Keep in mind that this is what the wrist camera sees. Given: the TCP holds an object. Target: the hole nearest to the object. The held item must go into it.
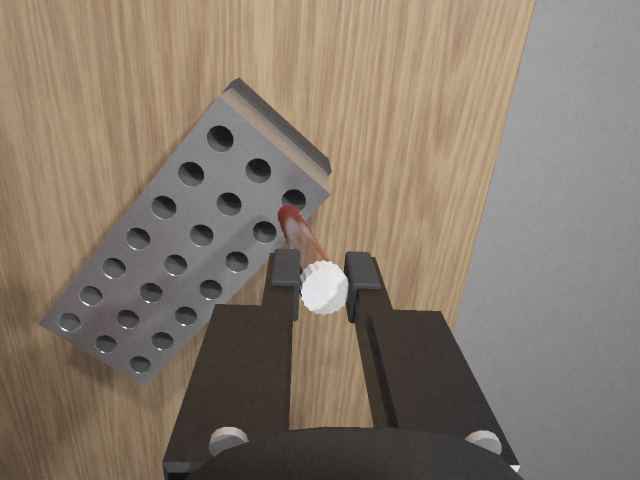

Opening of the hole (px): [293, 201]
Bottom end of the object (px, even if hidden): [288, 215]
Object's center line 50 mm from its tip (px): [301, 241]
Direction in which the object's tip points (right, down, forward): [-0.18, -0.27, 0.95]
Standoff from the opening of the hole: 29.2 mm
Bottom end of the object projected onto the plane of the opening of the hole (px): [289, 197]
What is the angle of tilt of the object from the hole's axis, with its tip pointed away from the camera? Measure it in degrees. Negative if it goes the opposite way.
9.2
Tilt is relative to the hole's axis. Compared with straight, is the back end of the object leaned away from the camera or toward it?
Toward the camera
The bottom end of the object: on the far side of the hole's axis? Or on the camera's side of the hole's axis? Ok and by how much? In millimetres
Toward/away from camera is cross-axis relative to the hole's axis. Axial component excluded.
Camera's side, 2.1 mm
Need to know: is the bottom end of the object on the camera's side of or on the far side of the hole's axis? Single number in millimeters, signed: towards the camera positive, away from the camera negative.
2.1
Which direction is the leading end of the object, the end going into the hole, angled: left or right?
left
